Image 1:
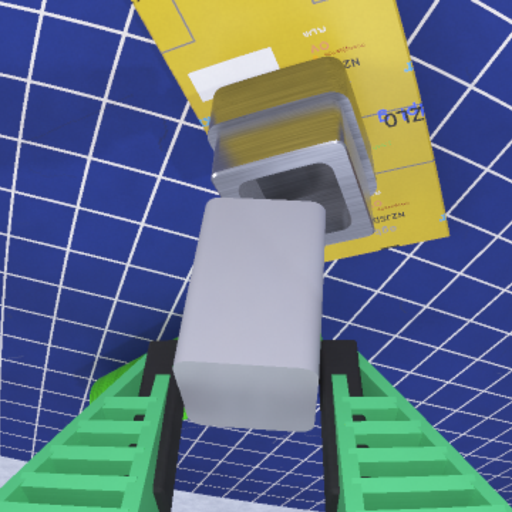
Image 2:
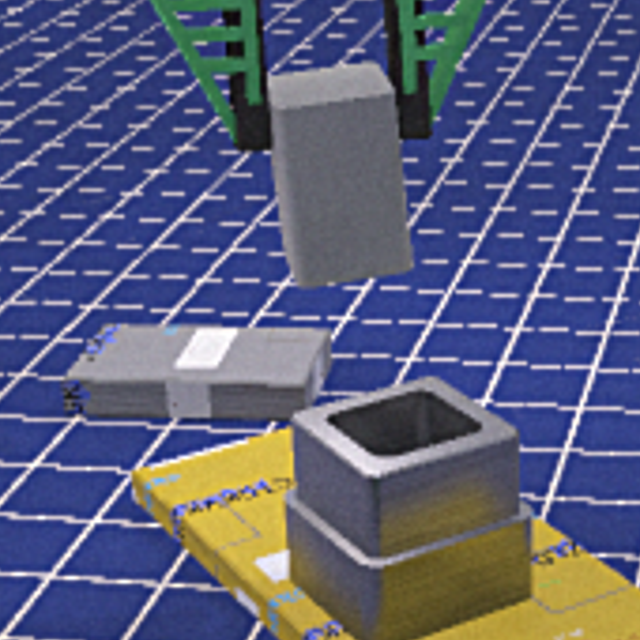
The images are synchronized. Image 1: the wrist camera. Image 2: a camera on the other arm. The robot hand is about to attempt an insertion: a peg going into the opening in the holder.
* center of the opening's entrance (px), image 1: (296, 206)
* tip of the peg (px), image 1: (266, 240)
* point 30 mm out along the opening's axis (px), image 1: (298, 319)
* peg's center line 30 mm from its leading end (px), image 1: (248, 396)
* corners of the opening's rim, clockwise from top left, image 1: (233, 184), (329, 159), (355, 227), (268, 247)
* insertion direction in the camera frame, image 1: [0.01, -0.84, 0.54]
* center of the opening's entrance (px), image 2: (403, 422)
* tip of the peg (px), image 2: (348, 259)
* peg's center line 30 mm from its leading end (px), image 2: (326, 87)
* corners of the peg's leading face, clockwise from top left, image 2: (282, 249), (394, 230), (416, 270), (298, 290)
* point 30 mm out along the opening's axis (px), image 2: (396, 253)
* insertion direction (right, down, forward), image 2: [0.00, 0.93, 0.37]
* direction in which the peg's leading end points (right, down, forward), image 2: [0.06, 0.92, 0.39]
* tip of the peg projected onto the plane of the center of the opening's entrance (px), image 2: (354, 391)
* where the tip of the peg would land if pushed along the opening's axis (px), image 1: (268, 152)
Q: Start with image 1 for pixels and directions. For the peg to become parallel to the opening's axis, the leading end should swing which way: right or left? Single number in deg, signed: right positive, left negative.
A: -4
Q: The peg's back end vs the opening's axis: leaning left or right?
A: left
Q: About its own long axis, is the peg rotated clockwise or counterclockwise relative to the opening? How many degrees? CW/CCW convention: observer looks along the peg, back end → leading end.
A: clockwise, 19 degrees
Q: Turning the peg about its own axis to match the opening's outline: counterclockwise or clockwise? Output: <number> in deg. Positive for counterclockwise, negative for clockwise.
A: 19
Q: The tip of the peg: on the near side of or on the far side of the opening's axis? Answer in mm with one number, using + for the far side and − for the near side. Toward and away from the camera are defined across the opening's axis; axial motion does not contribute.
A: -15.0
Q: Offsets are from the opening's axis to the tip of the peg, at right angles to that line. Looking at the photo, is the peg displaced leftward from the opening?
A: Yes
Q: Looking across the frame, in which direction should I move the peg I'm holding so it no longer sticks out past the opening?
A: To the right.
